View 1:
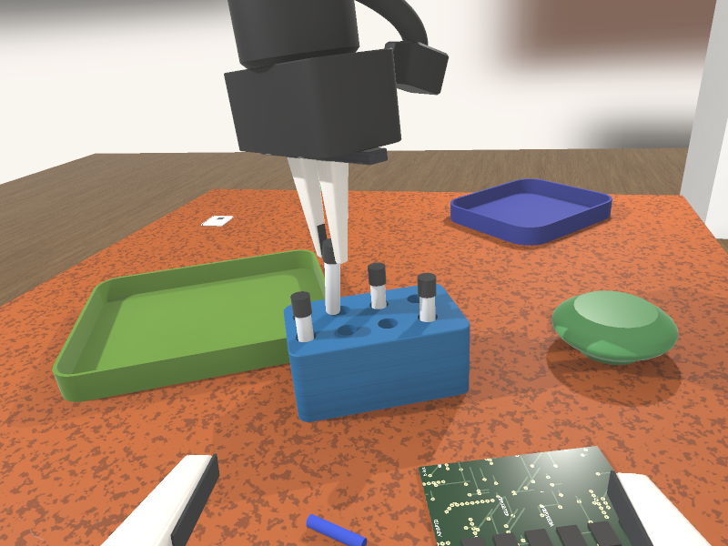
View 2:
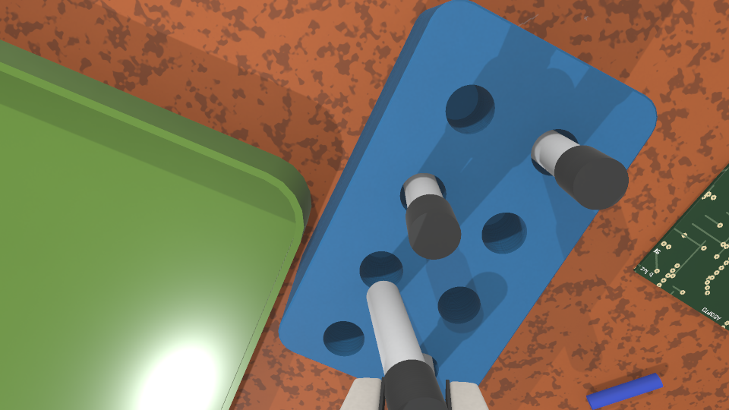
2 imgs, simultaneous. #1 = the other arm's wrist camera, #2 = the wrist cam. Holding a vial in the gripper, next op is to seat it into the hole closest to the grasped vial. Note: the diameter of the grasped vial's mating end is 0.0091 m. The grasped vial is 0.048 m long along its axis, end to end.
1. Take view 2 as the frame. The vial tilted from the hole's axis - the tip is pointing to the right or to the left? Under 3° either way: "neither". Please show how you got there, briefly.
Tip at [382, 294]
30 mm back along its center line: [403, 362]
If it were straight, that would be at [384, 363]
The difference has a component of 18.7 px to the right
At about 4.6 px/mm, that's 18.7 / 4.6 = 4.1 mm
Its back end leans asin(4.1 / 30) = 8° that way, so its tip points to the left
So: Left
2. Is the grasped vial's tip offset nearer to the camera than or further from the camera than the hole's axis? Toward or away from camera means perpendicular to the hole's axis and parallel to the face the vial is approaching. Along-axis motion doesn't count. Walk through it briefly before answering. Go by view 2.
View 2: tip at [382, 294], hole at [381, 271]
View 1: tip at [333, 311], hole at [340, 310]
Let g be the gap along the axis, d the offset away from view 2's camera, and s the offset to the right in view 2
s ≈ 0.2 mm
In view 2 it looks 6.3 mm out along the axis: 0.46 g + 0.89 d = 6.3
In view 1 it looks 0.1 mm out along the axis: 0.88 g - 0.27 d - 0.4 s = 0.1
Solving: g = 2.1 mm, d = 6.0 mm
So: Further
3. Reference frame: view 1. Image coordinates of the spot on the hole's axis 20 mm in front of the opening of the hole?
[338, 281]
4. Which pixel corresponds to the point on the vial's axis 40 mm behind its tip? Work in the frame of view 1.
[332, 254]
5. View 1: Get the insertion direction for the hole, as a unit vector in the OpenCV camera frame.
[0.08, 0.90, 0.43]
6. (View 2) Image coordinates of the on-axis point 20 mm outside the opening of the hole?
[382, 310]
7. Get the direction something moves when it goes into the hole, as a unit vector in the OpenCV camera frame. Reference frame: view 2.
[0.01, -0.34, 0.94]
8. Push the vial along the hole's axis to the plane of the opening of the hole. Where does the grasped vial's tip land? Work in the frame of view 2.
[382, 290]
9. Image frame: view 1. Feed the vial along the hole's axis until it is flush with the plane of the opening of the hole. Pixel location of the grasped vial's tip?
[333, 313]
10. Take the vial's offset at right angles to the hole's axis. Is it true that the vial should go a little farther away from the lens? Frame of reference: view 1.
Yes
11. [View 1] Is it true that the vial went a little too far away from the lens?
No
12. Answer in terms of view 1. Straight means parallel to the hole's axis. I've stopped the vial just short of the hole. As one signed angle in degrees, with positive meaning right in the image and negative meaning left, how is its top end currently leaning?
4°
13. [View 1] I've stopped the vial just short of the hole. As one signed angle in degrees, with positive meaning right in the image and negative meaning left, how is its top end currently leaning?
4°
